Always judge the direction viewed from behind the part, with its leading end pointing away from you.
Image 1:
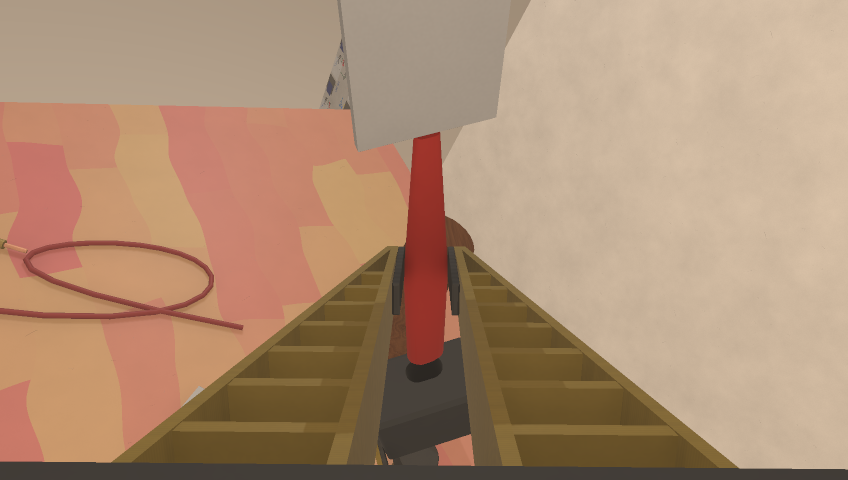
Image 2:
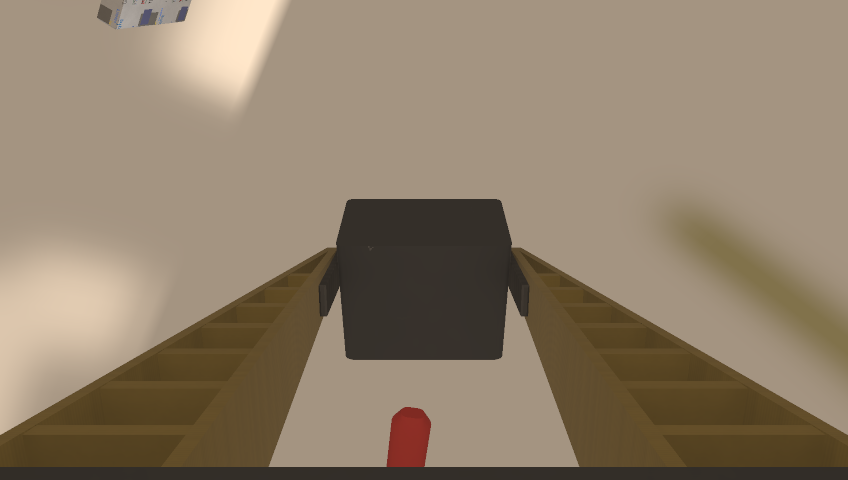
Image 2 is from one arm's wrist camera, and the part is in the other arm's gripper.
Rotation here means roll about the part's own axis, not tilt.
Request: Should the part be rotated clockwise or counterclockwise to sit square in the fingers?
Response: clockwise
